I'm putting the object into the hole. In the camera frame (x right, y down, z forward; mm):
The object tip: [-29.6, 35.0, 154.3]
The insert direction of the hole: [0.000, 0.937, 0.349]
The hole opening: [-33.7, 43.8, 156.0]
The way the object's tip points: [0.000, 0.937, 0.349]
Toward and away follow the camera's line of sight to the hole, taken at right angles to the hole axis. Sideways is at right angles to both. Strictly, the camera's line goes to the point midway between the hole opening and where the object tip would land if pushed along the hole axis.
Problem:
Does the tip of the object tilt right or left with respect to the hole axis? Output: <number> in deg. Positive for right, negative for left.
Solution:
0
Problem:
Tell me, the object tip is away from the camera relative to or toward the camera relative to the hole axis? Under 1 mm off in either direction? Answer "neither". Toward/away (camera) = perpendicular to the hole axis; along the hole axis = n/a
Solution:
neither
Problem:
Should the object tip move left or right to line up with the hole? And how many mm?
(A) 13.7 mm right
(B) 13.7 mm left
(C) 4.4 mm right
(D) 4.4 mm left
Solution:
D
